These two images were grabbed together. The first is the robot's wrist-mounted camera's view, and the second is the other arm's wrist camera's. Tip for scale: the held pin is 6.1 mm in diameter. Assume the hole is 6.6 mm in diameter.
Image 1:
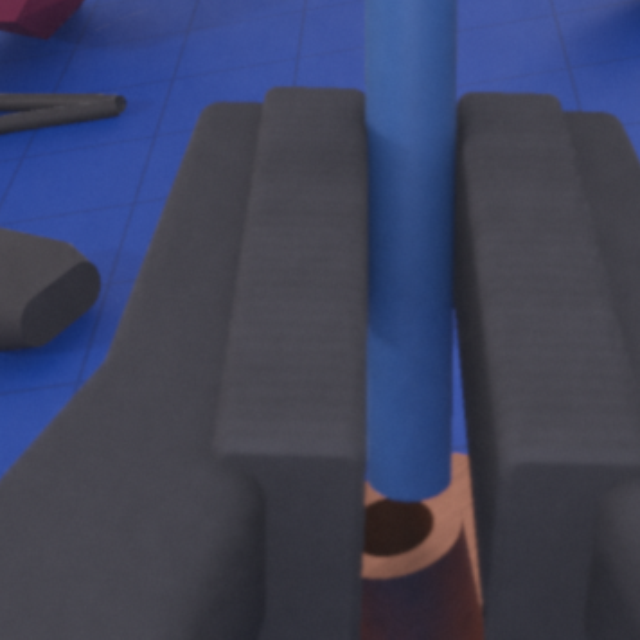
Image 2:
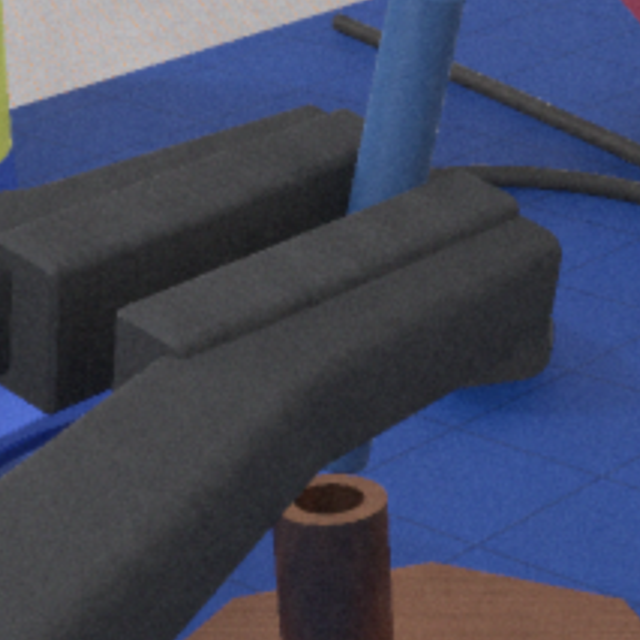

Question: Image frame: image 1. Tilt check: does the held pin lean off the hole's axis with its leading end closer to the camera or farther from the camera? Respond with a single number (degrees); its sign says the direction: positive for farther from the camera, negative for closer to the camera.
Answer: -8

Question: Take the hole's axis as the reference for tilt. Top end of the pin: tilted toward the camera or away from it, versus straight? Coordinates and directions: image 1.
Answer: Away

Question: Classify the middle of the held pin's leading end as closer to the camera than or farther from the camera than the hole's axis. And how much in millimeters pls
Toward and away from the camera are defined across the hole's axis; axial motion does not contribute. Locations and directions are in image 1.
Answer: 1.6 mm closer

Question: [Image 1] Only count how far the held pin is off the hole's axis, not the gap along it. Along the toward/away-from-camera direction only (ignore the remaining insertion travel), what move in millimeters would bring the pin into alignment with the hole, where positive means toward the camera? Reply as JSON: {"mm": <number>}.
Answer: {"mm": -1.6}

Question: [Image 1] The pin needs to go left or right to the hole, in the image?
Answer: Left

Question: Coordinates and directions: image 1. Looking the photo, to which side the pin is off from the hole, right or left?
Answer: Right

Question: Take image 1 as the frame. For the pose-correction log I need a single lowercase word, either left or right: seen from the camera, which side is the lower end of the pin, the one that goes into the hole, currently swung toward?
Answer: left

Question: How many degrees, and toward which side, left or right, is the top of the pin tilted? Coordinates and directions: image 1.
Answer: 11 degrees, right
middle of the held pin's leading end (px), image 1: (409, 481)
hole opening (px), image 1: (390, 526)
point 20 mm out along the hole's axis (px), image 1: (339, 302)
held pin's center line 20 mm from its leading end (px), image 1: (410, 222)
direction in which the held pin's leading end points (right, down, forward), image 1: [0.01, 0.96, 0.28]
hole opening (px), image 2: (328, 498)
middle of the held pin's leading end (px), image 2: (333, 460)
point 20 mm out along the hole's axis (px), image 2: (316, 289)
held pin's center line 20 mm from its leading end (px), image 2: (376, 248)
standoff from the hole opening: 5.0 mm
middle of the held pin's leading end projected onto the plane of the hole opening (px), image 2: (336, 510)
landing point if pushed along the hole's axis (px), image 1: (421, 534)
